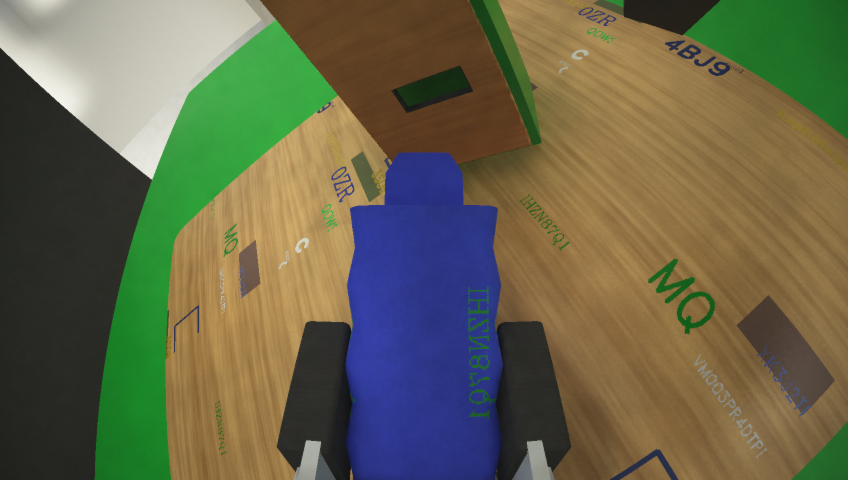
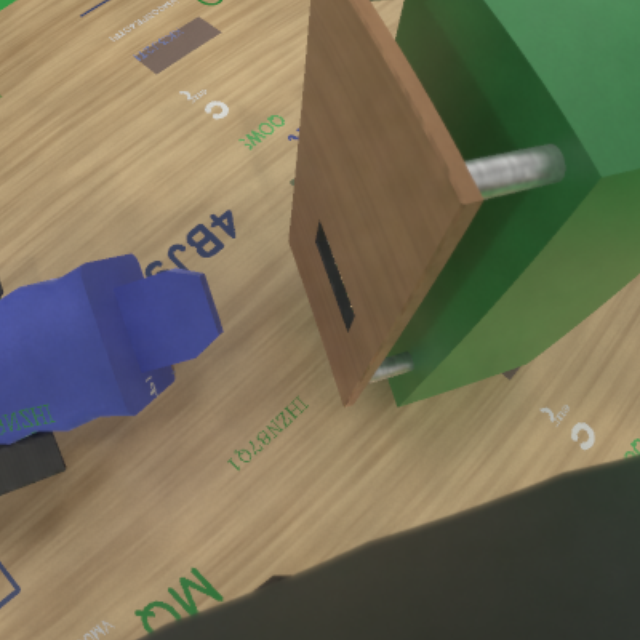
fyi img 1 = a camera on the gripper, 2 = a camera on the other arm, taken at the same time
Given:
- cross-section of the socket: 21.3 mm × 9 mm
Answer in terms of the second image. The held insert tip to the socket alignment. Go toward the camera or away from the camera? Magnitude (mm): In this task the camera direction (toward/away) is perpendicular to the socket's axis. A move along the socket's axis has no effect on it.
1.7 mm toward

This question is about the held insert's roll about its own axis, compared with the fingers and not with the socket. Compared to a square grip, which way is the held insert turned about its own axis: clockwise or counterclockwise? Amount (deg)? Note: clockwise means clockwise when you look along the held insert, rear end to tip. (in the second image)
0°

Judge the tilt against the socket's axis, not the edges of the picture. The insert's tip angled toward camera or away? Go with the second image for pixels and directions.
toward

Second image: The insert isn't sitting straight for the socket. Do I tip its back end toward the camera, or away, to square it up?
Toward

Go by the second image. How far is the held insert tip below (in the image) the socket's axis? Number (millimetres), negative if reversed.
-0.6

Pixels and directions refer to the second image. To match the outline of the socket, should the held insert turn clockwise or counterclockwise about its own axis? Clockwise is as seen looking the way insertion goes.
Counterclockwise

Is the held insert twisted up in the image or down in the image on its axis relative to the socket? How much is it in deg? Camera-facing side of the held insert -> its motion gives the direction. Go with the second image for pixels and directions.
27° down

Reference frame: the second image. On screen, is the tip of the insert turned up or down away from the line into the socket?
up

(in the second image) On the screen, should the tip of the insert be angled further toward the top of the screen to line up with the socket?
No

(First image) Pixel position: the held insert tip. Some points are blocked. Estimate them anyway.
(424, 156)

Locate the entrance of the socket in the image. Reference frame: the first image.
(432, 90)

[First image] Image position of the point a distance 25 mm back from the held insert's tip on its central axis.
(424, 252)

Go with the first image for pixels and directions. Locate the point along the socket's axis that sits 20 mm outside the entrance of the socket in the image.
(427, 136)

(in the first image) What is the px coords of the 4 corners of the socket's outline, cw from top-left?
(393, 91), (459, 67), (471, 90), (407, 111)

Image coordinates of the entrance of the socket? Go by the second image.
(333, 276)

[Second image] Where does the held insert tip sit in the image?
(211, 304)

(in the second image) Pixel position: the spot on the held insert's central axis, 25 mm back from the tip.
(106, 336)

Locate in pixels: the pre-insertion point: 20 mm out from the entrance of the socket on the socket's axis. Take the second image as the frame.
(240, 300)

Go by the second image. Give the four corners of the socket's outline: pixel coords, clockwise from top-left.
(319, 222), (353, 314), (347, 330), (316, 242)

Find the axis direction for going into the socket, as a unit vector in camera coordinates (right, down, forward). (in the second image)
[0.97, -0.24, 0.07]

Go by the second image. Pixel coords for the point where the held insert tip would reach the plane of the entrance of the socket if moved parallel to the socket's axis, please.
(331, 273)

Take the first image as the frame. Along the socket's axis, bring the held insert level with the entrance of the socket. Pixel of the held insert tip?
(430, 95)

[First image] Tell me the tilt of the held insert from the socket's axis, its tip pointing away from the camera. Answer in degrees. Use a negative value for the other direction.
-18
